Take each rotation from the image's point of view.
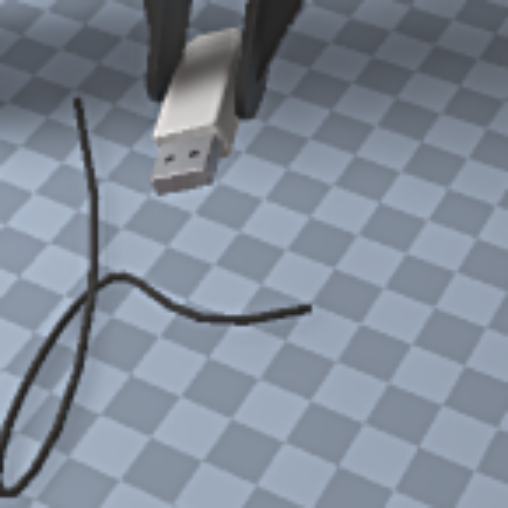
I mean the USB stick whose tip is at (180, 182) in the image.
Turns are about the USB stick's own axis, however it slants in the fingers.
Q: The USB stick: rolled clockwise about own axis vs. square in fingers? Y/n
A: no

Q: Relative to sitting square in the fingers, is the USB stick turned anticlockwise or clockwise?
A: anticlockwise
